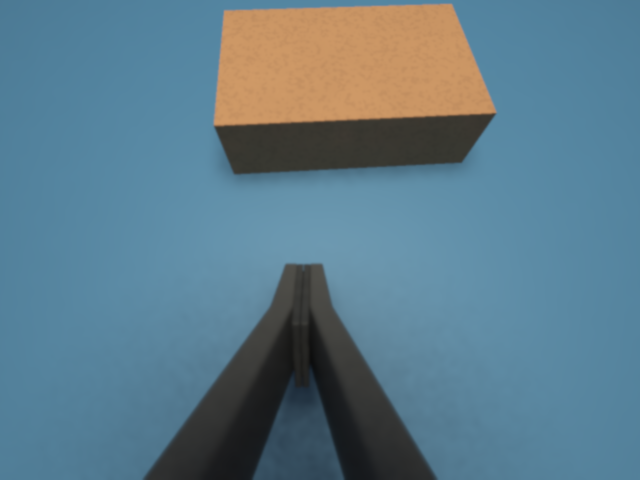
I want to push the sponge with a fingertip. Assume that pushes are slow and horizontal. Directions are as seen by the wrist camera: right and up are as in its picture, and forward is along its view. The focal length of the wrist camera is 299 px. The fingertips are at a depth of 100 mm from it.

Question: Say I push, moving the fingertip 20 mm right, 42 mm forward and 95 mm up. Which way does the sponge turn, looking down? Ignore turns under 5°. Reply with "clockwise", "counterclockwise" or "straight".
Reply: straight
